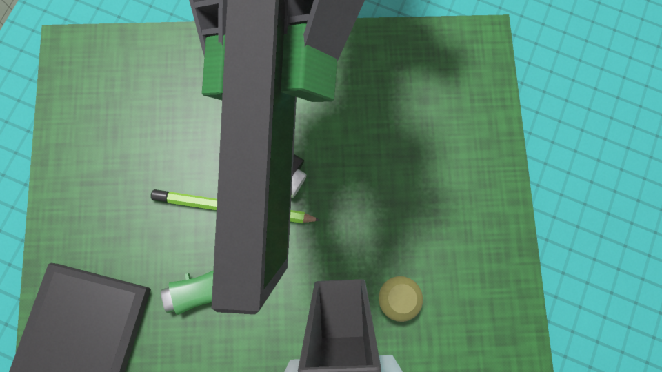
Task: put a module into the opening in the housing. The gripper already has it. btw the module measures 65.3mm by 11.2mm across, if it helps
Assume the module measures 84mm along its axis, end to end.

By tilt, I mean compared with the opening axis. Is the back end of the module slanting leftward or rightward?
It slants rightward.
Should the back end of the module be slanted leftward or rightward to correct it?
It should be slanted leftward.
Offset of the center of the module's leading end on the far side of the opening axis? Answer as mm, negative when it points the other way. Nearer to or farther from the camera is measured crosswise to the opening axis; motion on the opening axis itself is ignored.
16.1
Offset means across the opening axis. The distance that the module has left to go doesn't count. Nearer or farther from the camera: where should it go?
nearer
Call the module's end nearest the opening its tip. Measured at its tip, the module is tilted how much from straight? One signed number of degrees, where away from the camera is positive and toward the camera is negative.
-4°
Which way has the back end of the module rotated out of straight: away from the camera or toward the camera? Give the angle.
Away from the camera, 4°
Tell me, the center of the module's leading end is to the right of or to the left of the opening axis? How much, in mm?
Left, 22.5 mm
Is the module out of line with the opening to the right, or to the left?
left
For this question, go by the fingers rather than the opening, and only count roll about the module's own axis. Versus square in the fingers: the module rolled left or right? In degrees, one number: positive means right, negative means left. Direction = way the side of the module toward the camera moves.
31
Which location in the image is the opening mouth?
(339, 313)
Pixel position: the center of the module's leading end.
(257, 287)
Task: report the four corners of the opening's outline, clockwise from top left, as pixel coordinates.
(319, 281), (360, 280), (373, 365), (305, 367)
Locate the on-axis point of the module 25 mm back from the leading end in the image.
(261, 202)
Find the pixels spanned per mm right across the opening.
3.7
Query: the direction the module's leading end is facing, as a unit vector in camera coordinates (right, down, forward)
[-0.05, 1.00, 0.00]
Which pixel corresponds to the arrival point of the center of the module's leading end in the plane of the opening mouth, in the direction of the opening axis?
(258, 301)
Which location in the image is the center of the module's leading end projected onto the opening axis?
(338, 297)
